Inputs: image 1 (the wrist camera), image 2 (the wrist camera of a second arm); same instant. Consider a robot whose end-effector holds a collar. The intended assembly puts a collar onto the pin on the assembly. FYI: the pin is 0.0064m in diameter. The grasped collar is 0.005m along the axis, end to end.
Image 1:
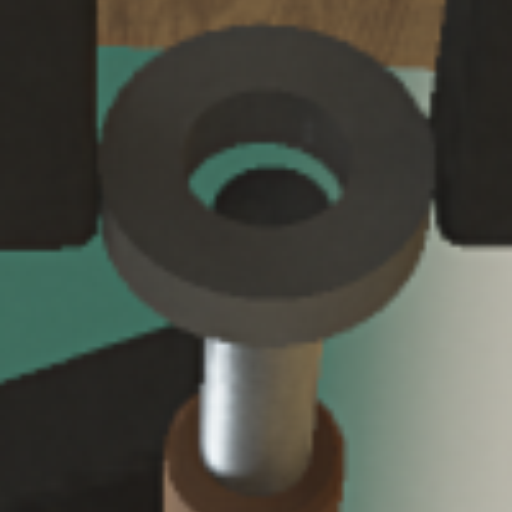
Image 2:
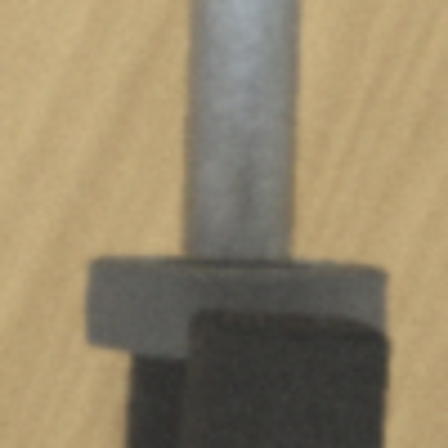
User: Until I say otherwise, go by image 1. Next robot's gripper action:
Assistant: It's lined up and straight, so push it straight on.
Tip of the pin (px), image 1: (272, 216)
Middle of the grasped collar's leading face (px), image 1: (263, 210)
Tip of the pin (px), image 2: (236, 254)
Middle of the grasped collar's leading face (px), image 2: (237, 263)
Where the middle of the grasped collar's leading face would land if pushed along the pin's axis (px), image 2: (238, 254)
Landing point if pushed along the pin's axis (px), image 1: (263, 216)
